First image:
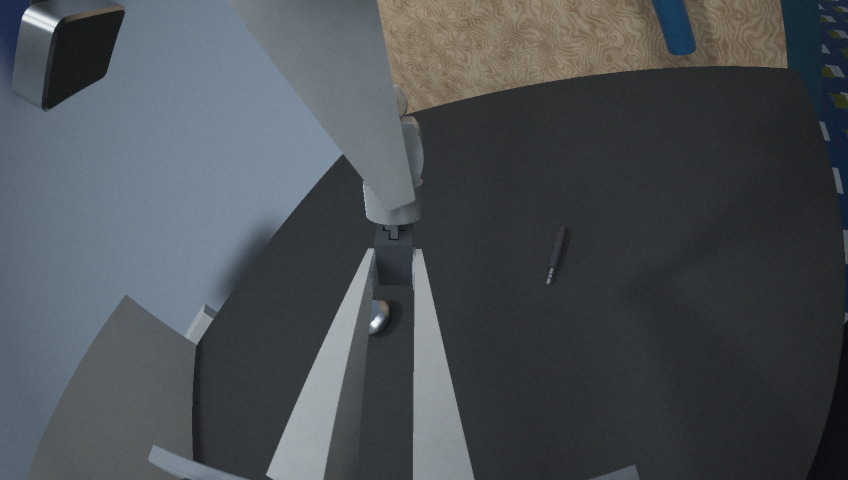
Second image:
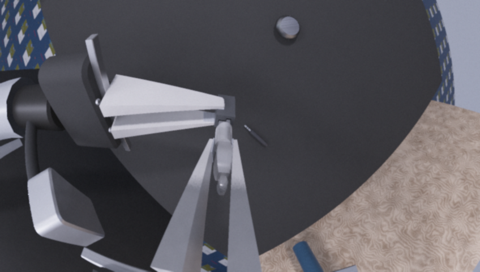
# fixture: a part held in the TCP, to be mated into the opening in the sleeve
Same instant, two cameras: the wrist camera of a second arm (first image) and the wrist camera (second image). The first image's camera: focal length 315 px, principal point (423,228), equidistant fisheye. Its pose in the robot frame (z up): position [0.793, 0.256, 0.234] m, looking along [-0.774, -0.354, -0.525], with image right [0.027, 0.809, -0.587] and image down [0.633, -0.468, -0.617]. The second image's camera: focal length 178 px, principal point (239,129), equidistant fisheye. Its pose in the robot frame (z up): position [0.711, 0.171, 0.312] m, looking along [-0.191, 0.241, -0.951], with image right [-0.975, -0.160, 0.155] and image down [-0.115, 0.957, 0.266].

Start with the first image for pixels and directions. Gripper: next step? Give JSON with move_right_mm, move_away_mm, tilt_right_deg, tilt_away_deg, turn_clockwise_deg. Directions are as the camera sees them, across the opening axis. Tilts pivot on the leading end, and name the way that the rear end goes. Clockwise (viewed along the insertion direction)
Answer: {"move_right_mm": -0.3, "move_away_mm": 0.2, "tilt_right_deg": 0, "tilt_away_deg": 0, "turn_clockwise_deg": 0}
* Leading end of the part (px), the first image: (395,232)
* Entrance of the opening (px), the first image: (394,232)
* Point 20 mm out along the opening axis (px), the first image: (391,189)
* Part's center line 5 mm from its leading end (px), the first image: (394,222)
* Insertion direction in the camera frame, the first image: [-0.01, 0.77, 0.63]
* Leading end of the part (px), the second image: (223,122)
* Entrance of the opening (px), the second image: (224,122)
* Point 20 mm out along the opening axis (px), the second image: (223,143)
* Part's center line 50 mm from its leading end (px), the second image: (222,182)
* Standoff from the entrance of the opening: 0.2 mm
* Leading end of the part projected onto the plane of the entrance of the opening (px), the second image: (223,122)
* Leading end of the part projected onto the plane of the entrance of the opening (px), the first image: (395,232)
